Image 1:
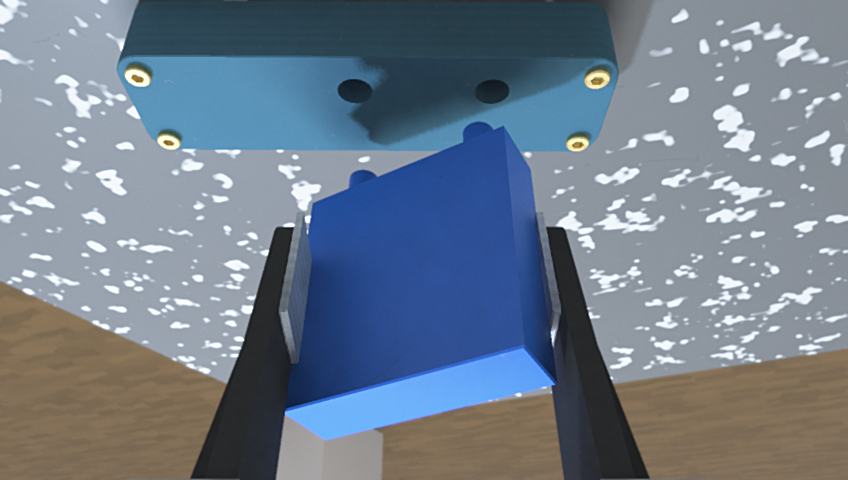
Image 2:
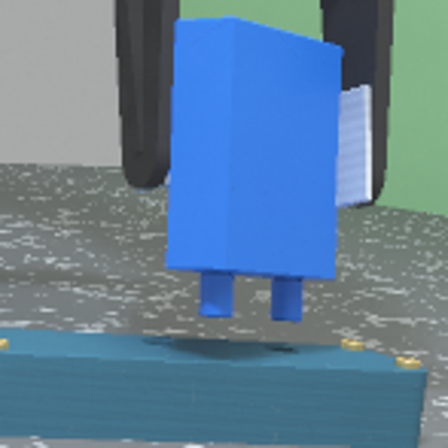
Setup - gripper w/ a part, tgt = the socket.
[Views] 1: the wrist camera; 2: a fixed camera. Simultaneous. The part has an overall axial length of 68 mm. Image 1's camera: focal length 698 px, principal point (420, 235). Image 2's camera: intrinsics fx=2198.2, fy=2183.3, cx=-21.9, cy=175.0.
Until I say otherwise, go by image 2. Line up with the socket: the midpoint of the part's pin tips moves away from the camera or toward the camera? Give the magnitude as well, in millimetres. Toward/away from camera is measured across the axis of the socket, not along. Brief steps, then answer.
Image 2: tip at (251, 319), socket at (221, 346)
Image 1: tip at (419, 156), socket at (423, 91)
Let g be the gap along the axis, d the offset away from image 2's camera, and s the offset to the right in image 2
s ≈ 6.3 mm
In image 2 it looks 7.2 mm out along the axis: 0.99 g + 0.13 d = 7.2
In image 1 it looks 16.1 mm out along the axis: 0.73 g - 0.58 d + 0.35 s = 16.1
Solving: g = 8.9 mm, d = -12.7 mm
Final answer: 12.7 mm away
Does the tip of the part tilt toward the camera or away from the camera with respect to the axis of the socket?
toward
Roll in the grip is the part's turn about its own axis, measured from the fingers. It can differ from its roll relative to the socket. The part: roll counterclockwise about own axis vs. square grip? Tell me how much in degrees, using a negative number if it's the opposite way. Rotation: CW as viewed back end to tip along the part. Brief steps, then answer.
Across its tip, its midline runs from (237, 318) to (265, 319)
Square in the fingers, that would run from (243, 319) to (260, 319)
So it's rolled about 30° counterclockwise
Final answer: 30
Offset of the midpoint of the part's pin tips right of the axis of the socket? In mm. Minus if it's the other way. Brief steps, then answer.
Tip at (251, 319), socket at (221, 346)
Gap along the axis ≈ 9.0 mm
Pushed straight in, it lands at (247, 356)
Its miss has a component of 26.8 px right
Scale that way ≈ 4.25 px/mm
Offset = 26.8 / 4.25 = 6.3 mm
Final answer: 6.3
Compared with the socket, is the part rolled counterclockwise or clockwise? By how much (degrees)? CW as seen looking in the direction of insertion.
30 deg counterclockwise
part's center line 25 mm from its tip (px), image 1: (417, 230)
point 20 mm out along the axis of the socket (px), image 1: (423, 156)
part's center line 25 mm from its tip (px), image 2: (255, 213)
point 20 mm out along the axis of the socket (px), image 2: (231, 264)
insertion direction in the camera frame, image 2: [-0.11, 0.99, 0.07]
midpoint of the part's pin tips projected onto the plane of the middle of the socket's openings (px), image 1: (419, 128)
